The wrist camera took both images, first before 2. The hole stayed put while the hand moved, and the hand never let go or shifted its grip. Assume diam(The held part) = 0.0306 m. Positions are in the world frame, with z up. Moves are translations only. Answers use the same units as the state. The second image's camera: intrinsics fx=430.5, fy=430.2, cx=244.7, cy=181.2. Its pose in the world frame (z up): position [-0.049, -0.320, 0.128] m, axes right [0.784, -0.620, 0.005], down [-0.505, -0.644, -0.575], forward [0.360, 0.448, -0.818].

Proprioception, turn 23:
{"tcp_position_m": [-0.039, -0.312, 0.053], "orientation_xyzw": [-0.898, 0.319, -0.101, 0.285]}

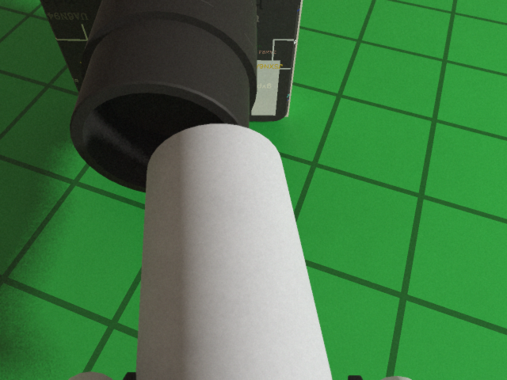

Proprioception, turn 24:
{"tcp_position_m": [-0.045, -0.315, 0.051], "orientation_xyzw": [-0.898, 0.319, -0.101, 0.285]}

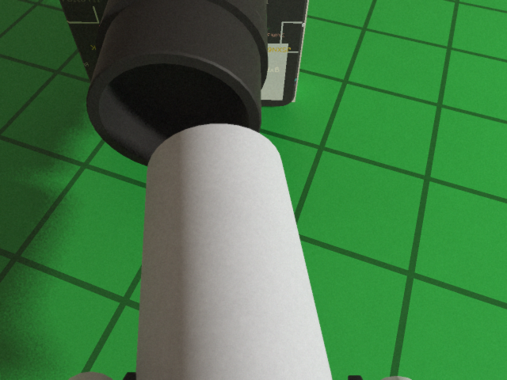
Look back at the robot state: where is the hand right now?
[-0.045, -0.315, 0.051]

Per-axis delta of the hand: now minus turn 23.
[-0.006, -0.003, -0.002]
